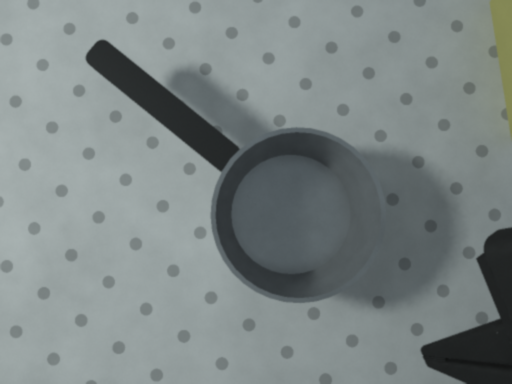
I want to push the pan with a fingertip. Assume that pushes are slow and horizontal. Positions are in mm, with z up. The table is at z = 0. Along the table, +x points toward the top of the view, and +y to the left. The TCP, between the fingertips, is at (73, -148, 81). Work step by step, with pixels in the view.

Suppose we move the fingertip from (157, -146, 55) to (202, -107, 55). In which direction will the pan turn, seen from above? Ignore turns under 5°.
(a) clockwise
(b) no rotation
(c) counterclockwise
Center of mass: (284, 207)
Path: (405, 228) to (351, 167)
Looking along the push, its line passes 55 mm right of the center of mass.
Pushing on the right turns it counterclockwise.
Answer: c
